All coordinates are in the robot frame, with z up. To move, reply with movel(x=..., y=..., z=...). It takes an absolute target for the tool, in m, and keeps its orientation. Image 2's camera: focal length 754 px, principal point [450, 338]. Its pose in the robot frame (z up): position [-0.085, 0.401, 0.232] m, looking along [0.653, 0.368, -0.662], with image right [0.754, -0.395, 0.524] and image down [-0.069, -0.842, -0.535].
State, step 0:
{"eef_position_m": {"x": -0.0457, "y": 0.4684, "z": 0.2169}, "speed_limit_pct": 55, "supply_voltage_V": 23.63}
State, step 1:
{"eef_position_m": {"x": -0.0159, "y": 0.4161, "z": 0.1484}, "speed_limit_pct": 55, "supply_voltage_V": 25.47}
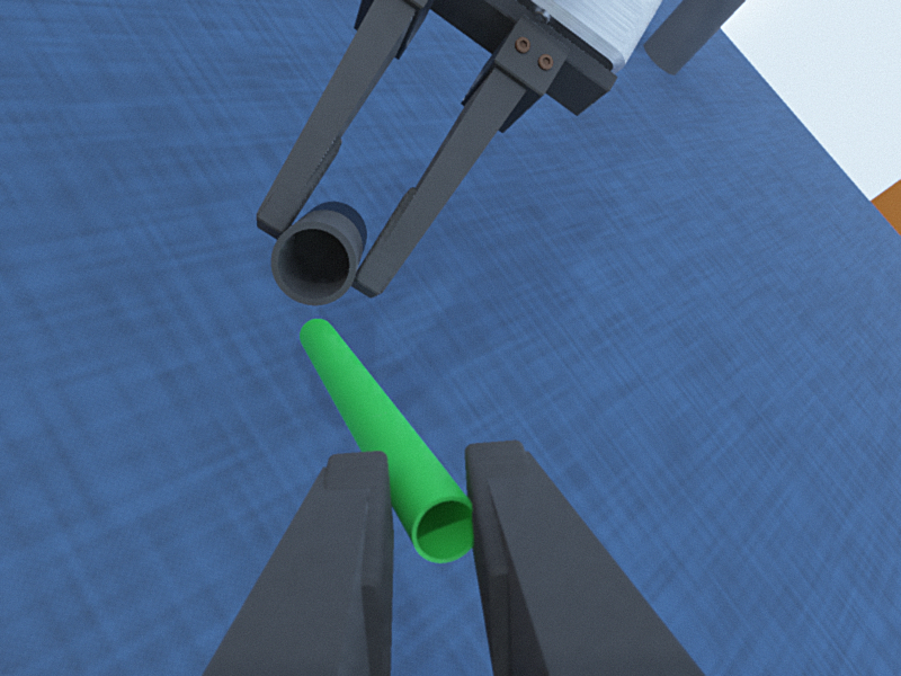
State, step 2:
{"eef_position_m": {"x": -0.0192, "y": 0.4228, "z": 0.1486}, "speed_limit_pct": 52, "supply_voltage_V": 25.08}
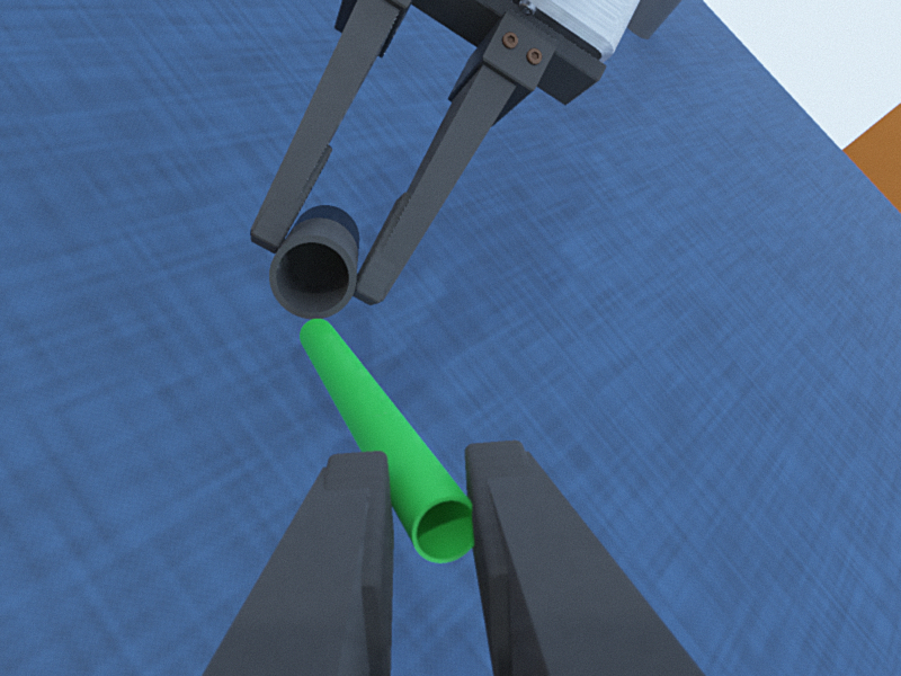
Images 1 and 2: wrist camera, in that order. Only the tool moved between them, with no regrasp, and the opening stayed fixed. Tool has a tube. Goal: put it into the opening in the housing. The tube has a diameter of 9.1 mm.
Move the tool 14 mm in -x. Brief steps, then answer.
Now at {"x": -0.0192, "y": 0.4228, "z": 0.1486}
Move by {"x": -0.0140, "y": 0.0000, "z": 0.0000}
x: -0.0192 - 0.0140 = -0.0332
y: 0.4228 + 0.0000 = 0.4228
z: 0.1486 + 0.0000 = 0.1486
Answer: movel(x=-0.0332, y=0.4228, z=0.1486)
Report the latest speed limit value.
52%
